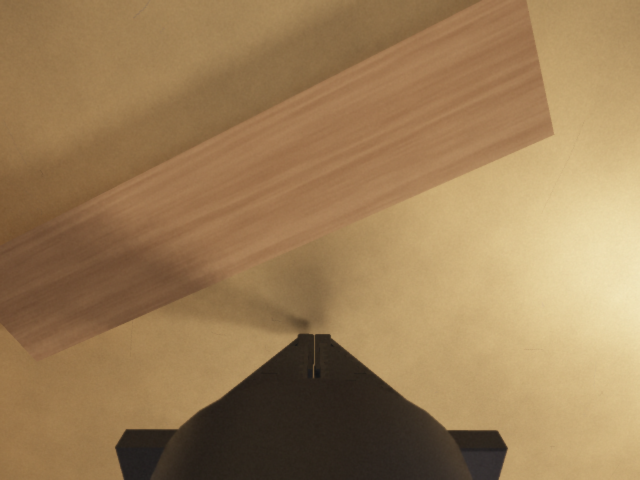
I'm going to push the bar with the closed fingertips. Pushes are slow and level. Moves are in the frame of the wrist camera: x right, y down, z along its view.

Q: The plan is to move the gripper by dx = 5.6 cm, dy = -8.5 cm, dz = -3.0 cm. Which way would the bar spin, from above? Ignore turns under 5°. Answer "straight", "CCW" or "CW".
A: CCW
